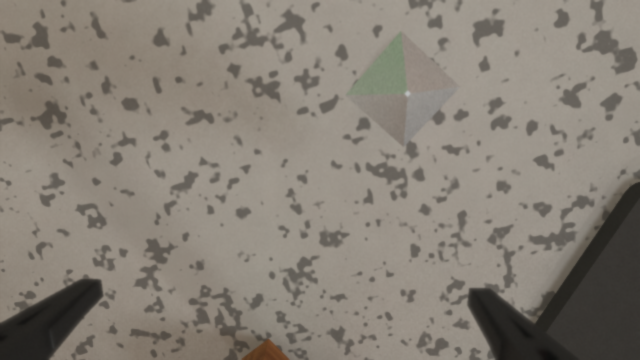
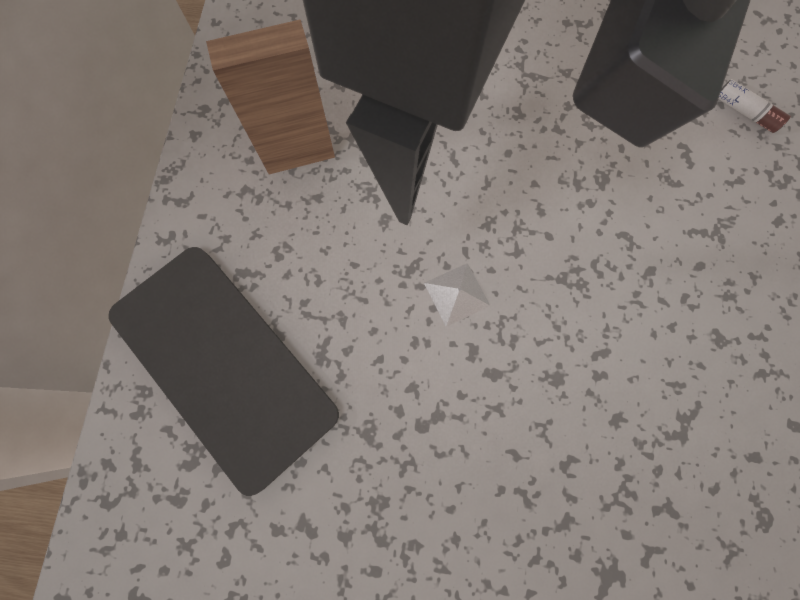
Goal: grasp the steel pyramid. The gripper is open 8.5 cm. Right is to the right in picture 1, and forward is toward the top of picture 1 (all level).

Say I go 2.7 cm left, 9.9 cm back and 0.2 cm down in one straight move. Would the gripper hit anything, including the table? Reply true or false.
false
